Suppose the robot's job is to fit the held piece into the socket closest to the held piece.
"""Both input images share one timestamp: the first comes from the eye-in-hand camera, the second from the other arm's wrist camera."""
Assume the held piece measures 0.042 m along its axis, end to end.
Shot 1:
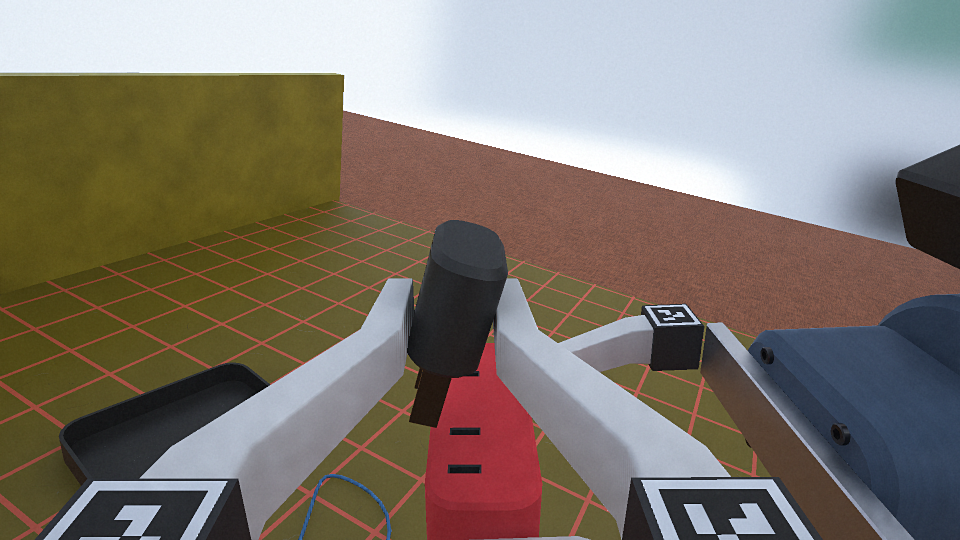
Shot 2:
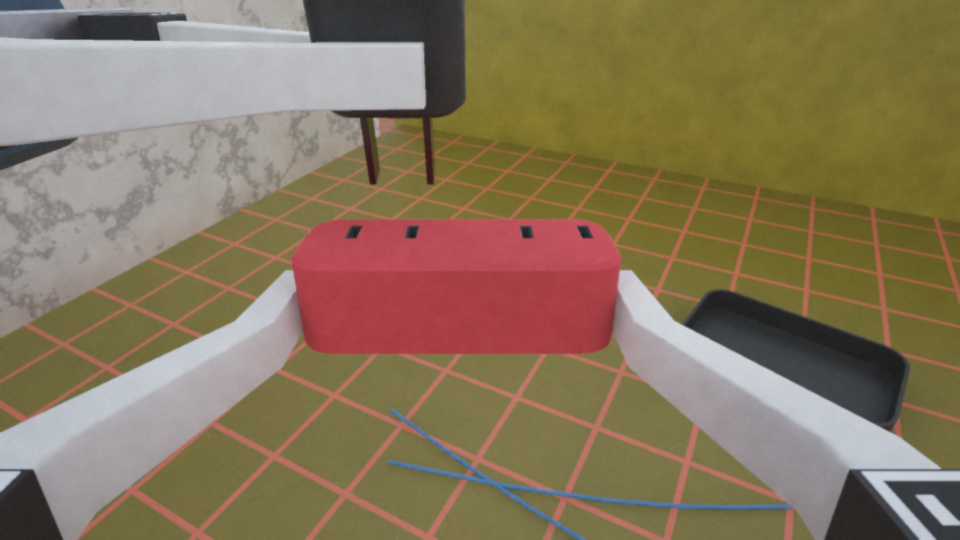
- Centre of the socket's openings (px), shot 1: (464, 449)
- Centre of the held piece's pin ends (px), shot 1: (424, 406)
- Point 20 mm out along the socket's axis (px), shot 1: (464, 376)
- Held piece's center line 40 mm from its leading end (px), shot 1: (469, 251)
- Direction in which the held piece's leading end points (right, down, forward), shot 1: [-0.26, 0.89, 0.38]
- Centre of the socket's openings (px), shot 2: (383, 231)
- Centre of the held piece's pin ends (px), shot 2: (403, 178)
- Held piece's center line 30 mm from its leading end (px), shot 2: (389, 42)
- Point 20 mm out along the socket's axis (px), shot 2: (375, 140)
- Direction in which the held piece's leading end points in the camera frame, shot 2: [0.00, 0.75, 0.66]
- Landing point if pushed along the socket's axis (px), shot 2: (405, 216)
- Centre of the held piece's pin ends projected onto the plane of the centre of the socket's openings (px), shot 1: (426, 438)
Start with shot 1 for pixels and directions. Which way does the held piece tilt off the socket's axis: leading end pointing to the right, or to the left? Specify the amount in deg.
Left, 15°
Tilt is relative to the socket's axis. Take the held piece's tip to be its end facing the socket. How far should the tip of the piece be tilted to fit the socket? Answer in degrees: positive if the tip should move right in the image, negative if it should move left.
+15°
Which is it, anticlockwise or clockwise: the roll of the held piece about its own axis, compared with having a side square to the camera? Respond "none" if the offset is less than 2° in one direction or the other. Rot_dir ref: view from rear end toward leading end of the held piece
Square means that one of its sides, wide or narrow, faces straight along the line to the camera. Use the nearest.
Anticlockwise
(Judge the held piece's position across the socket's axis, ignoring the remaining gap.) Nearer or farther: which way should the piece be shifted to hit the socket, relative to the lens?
Nearer
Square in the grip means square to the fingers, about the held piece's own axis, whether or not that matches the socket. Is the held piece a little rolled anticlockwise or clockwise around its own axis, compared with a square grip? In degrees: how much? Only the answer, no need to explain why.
0°
